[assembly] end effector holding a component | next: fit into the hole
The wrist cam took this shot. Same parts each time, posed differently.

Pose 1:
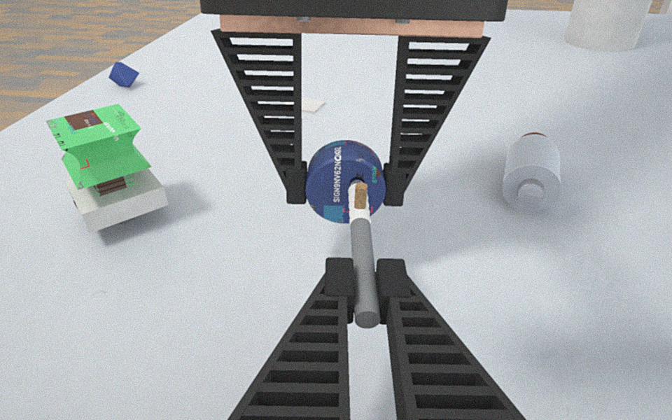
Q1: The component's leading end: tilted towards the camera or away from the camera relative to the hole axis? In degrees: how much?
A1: 0°
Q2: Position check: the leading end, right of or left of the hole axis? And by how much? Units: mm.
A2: 0 mm
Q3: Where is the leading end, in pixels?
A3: (357, 184)
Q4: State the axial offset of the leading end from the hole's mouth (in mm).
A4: 1 mm

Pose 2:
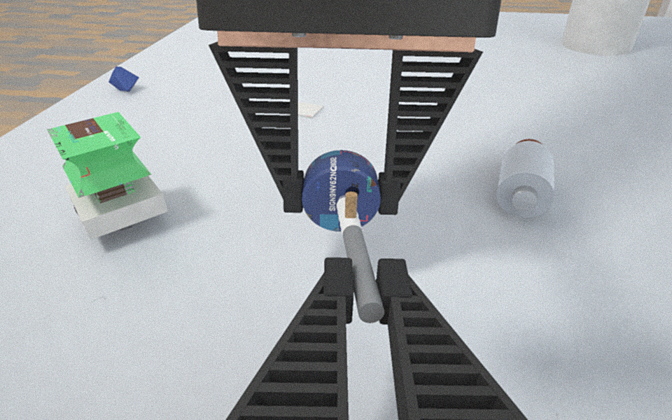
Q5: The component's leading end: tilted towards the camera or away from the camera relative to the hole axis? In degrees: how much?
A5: away, 8°
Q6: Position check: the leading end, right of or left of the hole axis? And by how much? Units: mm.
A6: left, 3 mm
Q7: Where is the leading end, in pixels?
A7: (344, 200)
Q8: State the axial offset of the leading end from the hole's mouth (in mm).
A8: 3 mm
